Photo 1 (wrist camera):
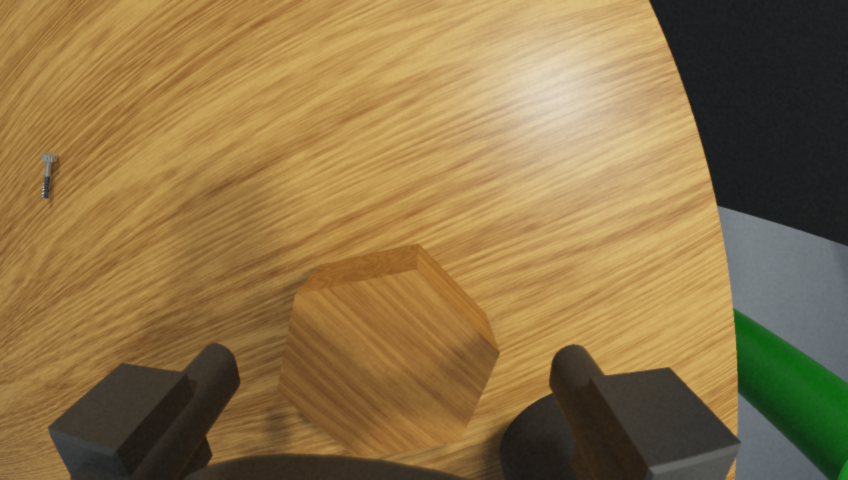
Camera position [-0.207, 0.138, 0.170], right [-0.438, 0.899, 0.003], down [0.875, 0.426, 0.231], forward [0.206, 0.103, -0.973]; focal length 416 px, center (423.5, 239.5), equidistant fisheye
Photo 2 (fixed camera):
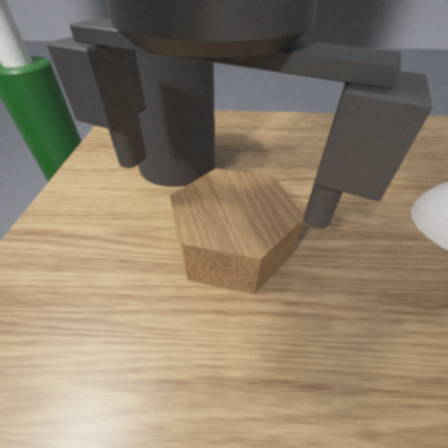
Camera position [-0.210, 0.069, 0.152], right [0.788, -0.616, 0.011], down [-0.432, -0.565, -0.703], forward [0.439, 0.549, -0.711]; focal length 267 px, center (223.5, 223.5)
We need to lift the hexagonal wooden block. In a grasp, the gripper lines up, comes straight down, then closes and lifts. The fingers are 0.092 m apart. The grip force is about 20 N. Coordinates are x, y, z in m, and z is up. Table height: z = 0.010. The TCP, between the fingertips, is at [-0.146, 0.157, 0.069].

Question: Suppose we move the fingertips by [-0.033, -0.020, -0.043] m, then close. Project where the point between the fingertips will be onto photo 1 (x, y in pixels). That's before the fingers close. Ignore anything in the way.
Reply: [386, 213]

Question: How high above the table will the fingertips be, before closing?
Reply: 0.016 m

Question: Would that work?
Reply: No

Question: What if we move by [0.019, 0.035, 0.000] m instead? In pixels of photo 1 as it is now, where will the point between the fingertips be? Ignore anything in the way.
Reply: [464, 457]

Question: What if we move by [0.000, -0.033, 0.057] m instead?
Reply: [185, 464]

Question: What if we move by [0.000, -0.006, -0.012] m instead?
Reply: [374, 347]

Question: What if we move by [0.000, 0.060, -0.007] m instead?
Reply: [555, 423]

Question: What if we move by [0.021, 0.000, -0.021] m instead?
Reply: [369, 388]

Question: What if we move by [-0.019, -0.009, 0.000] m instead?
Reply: [386, 306]
